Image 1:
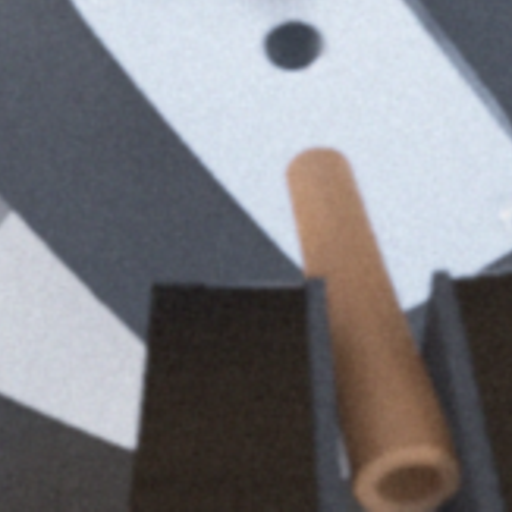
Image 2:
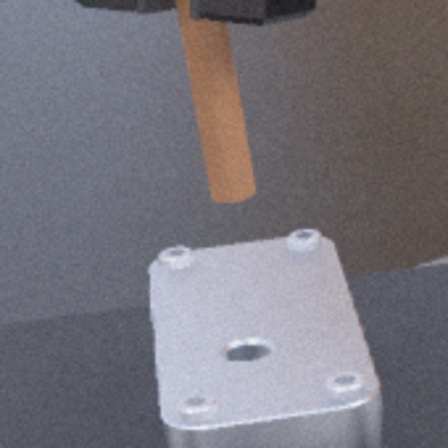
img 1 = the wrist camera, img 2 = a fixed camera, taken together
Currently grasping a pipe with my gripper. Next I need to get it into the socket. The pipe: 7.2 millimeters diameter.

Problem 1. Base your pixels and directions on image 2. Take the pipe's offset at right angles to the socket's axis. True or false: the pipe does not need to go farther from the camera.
True
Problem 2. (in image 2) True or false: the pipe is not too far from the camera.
False
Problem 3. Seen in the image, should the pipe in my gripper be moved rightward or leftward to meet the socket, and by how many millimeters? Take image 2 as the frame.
Leftward, 1.2 mm
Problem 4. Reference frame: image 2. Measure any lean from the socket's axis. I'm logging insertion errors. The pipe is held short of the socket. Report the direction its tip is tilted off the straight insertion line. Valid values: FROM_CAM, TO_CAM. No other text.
FROM_CAM
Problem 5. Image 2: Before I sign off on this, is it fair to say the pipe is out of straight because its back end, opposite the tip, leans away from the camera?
No
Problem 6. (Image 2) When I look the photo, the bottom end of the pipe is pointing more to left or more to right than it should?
right
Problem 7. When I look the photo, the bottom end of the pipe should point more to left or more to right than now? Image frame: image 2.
left
